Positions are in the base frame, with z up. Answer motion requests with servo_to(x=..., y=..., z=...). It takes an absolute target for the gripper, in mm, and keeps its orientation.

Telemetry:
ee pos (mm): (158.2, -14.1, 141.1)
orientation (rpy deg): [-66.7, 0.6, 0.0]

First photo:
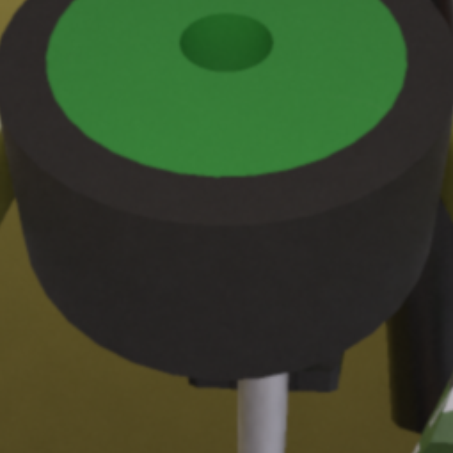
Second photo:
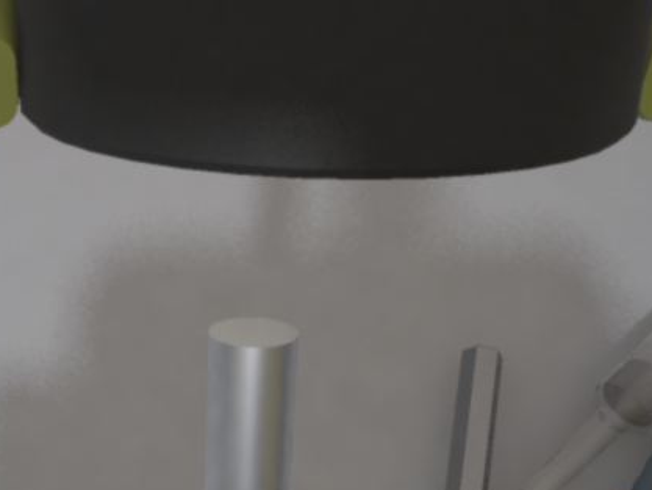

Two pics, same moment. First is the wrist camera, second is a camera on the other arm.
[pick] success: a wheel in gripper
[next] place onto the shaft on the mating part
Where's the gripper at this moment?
(158.2, -14.1, 141.1)

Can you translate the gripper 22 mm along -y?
servo_to(x=158.2, y=-36.1, z=141.1)

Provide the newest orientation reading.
[-66.7, 0.6, 0.0]
